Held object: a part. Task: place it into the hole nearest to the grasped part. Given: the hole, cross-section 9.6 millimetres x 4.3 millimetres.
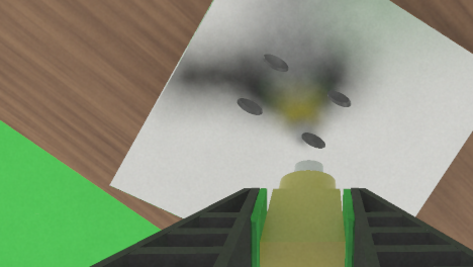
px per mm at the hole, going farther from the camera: 2.7
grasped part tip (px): (309, 165)
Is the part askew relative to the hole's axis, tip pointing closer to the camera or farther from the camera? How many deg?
1.7 degrees farther
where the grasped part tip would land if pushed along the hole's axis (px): (307, 152)
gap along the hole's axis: 11.3 mm
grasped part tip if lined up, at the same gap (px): (315, 152)
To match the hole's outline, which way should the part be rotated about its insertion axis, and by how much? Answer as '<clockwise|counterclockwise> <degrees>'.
clockwise 29.8
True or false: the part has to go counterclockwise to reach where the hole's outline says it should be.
False.
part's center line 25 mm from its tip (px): (306, 201)
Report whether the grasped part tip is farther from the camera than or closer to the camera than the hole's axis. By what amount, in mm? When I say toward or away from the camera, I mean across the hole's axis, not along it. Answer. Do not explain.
4.1 mm farther
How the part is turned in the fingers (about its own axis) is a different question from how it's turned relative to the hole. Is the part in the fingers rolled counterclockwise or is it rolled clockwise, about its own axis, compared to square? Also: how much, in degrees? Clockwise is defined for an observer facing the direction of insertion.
0.0 degrees
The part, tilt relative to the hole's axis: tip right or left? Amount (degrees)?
3.6 degrees right
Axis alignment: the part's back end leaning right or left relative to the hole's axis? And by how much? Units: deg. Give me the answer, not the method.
3.6 degrees left
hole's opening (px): (313, 140)
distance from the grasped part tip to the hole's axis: 4.8 mm
